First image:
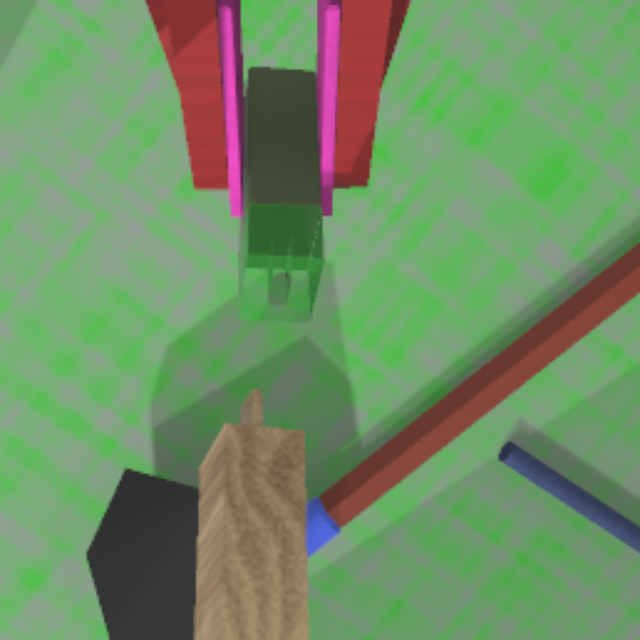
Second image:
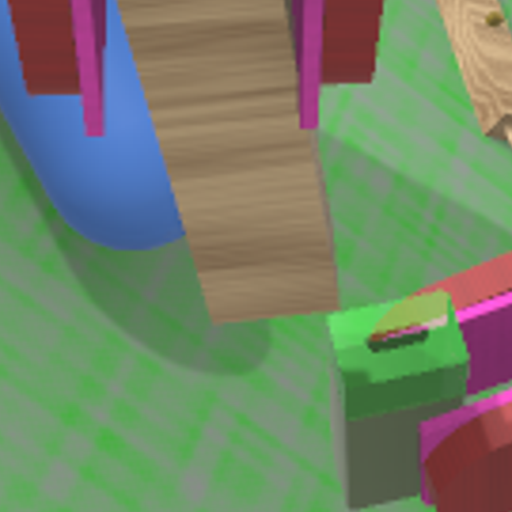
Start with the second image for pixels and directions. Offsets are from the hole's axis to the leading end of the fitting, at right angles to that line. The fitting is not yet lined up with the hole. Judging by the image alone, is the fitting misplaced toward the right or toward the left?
Toward the left

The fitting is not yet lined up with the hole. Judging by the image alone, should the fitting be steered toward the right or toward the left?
Toward the right

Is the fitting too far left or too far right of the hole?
left

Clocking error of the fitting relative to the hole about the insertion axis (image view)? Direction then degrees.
CW 9 deg

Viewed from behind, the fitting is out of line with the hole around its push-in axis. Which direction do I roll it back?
Counterclockwise

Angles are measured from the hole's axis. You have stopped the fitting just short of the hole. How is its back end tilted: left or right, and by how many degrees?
Left, 4°
